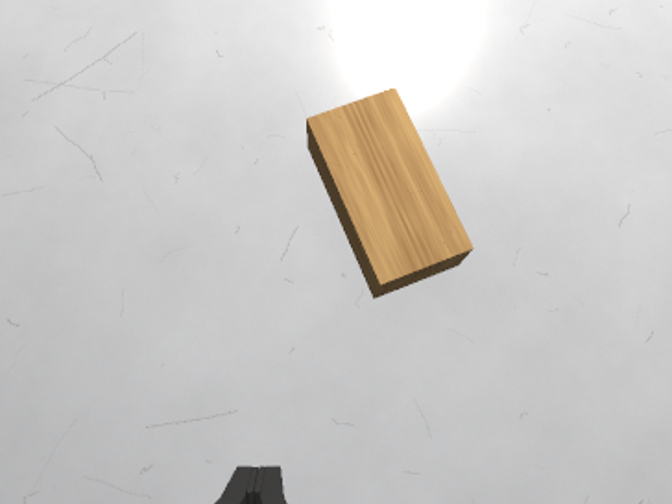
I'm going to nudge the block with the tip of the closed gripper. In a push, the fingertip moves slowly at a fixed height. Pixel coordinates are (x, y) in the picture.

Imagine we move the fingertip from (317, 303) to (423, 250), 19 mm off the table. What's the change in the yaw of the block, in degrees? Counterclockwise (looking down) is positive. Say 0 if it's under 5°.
34
